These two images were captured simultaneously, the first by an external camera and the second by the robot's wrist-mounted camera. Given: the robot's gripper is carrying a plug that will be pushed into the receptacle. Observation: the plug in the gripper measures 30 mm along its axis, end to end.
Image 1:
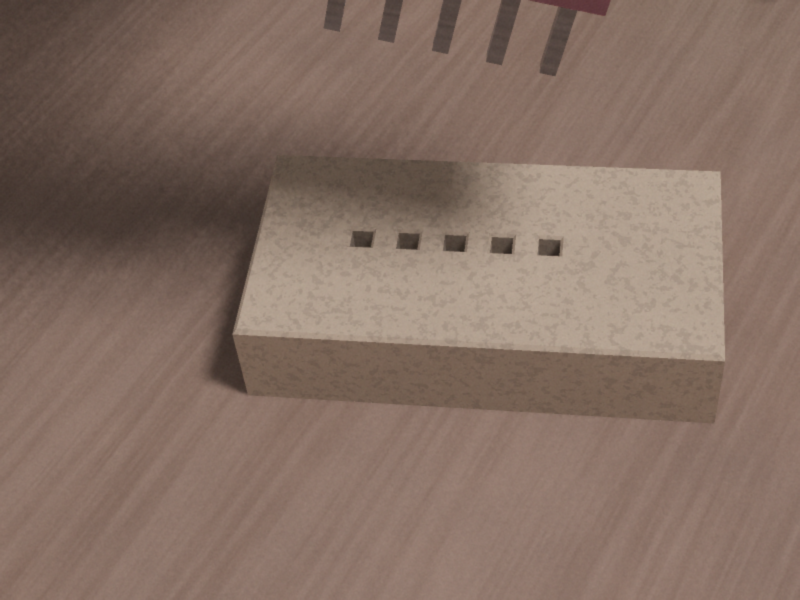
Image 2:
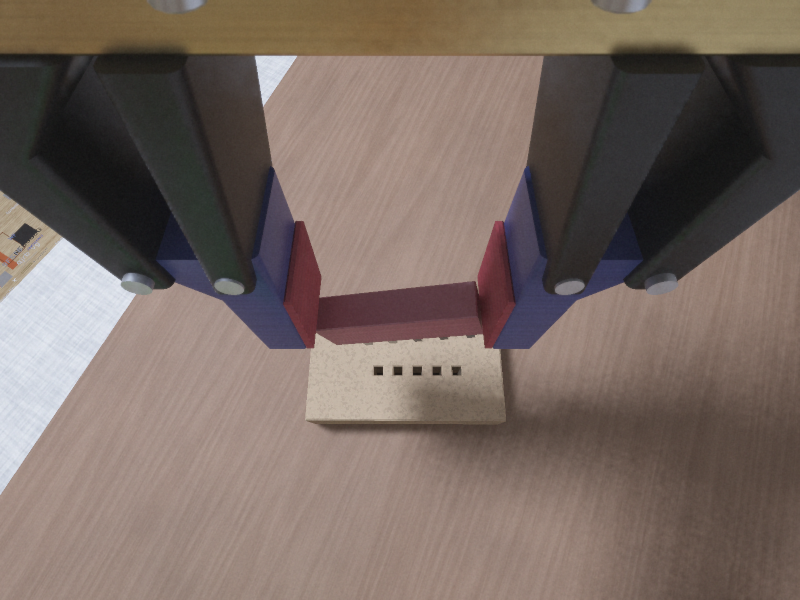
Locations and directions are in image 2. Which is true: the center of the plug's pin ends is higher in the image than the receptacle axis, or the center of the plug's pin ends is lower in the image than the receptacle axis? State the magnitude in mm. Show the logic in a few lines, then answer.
Lower end at (418, 337), receptacle at (417, 370)
Gap along the axis ≈ 44.0 mm
Pushed straight in, it lands at (417, 367)
Its miss has a component of 3.6 px toward the top of the picture
Scale that way ≈ 2.43 px/mm
Offset = 3.6 / 2.43 = 1.5 mm
Final answer: Higher, 1.5 mm
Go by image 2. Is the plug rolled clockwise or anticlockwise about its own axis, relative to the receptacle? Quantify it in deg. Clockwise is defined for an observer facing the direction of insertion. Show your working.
Across its lower end, its midline runs from (366, 341) to (475, 333)
Matched to the receptacle, that would run from (366, 341) to (475, 334)
So it's rolled about 0°
Final answer: 0°
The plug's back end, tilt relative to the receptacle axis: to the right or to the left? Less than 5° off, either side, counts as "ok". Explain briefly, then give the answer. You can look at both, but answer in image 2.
Lower end at (418, 337)
30 mm back along its center line: (391, 306)
If it were straight, that would be at (420, 303)
The difference has a component of 29.0 px to the left
At about 4.15 px/mm, that's 29.0 / 4.15 = 7.0 mm
Its back end leans asin(7.0 / 30) = 13° that way, so its lower end points to the right
Final answer: Left
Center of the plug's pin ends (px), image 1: (440, 47)
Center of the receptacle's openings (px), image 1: (454, 241)
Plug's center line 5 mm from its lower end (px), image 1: (447, 20)
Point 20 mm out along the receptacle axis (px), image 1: (449, 157)
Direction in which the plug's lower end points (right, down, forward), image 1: [-0.16, 0.62, 0.77]
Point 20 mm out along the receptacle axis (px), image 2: (417, 359)
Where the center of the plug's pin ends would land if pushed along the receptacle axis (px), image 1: (453, 247)
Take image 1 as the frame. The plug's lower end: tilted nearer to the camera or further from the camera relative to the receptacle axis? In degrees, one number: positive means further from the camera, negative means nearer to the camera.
1
